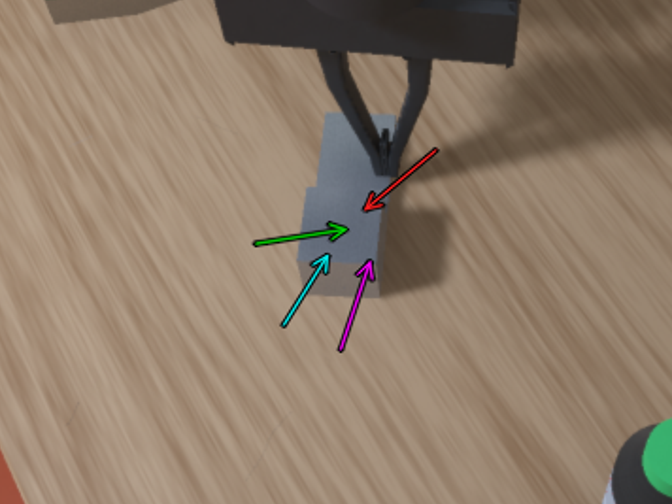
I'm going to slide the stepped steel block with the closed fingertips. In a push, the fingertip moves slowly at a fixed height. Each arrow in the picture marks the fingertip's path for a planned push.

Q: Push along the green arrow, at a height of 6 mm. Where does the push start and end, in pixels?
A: From (255, 243) to (345, 229)

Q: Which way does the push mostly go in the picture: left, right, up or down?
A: right

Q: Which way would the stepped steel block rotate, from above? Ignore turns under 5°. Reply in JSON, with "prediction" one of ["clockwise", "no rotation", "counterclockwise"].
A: {"prediction": "no rotation"}
